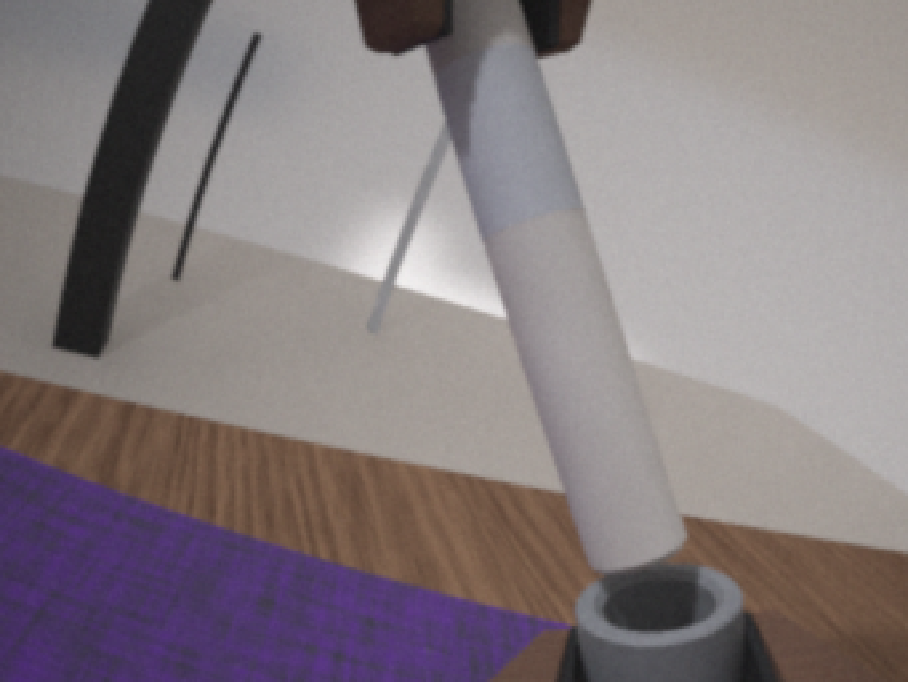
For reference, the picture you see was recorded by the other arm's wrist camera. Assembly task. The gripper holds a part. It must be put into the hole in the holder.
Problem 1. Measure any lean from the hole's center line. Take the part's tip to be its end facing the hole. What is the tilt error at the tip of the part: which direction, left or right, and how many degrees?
Right, 12.5°

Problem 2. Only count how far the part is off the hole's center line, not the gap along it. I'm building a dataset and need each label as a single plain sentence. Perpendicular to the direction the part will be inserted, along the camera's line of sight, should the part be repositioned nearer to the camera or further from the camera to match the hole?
It should be repositioned nearer to the camera.

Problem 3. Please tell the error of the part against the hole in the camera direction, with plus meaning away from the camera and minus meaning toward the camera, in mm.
+4.5 mm

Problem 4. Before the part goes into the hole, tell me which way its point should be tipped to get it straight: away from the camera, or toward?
Away

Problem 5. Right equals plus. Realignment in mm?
1.9 mm
